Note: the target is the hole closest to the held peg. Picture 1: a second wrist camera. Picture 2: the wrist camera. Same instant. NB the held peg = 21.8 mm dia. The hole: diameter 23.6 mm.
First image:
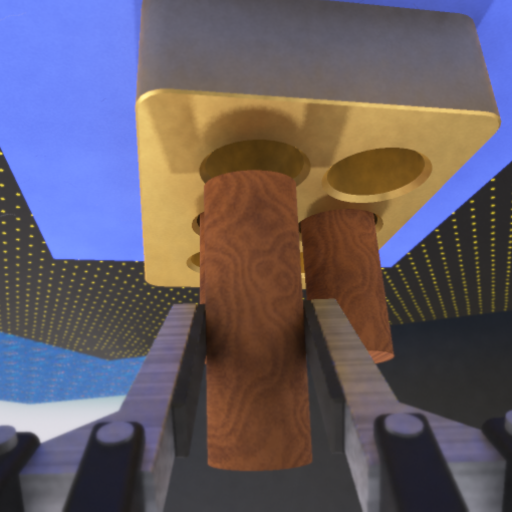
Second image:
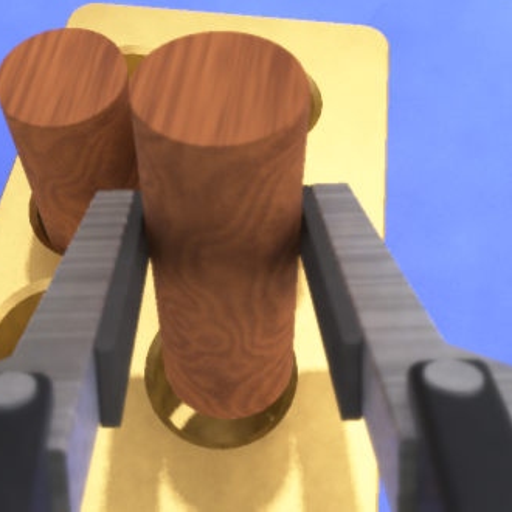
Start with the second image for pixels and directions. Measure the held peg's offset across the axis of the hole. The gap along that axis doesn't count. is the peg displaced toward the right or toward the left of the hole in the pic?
toward the right
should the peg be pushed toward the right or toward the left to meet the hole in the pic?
toward the left
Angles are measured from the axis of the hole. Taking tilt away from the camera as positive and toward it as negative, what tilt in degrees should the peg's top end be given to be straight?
-10°
